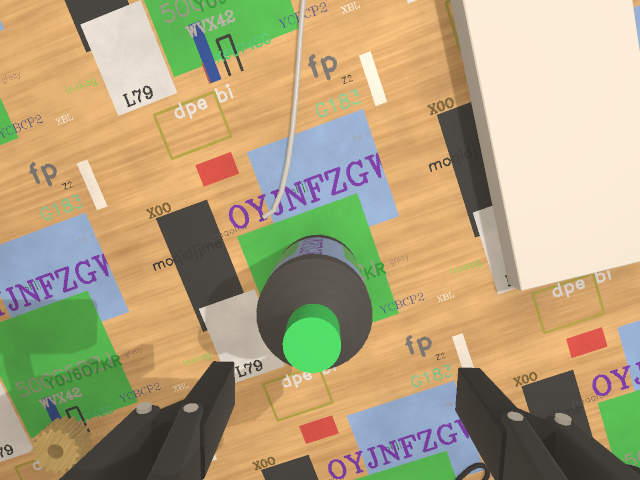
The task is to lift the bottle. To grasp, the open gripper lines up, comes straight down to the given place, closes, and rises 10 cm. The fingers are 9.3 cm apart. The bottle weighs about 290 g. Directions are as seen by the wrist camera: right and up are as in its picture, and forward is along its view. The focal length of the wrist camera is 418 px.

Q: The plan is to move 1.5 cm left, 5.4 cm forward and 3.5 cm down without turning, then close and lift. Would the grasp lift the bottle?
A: No

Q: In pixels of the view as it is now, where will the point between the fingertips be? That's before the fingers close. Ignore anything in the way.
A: [311, 416]

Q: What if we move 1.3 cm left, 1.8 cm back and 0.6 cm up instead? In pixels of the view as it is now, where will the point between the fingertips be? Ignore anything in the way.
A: [313, 388]
